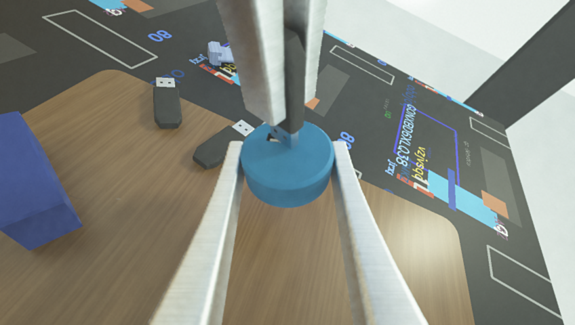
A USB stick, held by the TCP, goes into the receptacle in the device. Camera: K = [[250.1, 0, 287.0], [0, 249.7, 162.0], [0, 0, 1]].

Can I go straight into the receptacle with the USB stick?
No. Swing the USB stick's rear end 5° farther from the camera, pivoting on its leading end. Twist it 34° counterclockwise, as seen from its rear end. Move the USB stick 0.001 m left and 0.002 m farther from the camera. Then guide it straight in.
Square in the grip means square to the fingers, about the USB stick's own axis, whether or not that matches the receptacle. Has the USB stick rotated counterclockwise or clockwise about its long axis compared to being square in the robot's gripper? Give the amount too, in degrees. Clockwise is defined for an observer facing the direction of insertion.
0°
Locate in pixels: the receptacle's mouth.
(281, 138)
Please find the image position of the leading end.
(284, 139)
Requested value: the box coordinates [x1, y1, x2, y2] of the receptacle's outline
[265, 132, 296, 143]
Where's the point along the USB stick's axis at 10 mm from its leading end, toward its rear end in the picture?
(283, 123)
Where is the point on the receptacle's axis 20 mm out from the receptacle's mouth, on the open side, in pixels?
(279, 100)
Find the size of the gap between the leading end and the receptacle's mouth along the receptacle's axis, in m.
0.001
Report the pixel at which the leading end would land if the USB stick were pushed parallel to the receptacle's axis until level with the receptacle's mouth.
(284, 141)
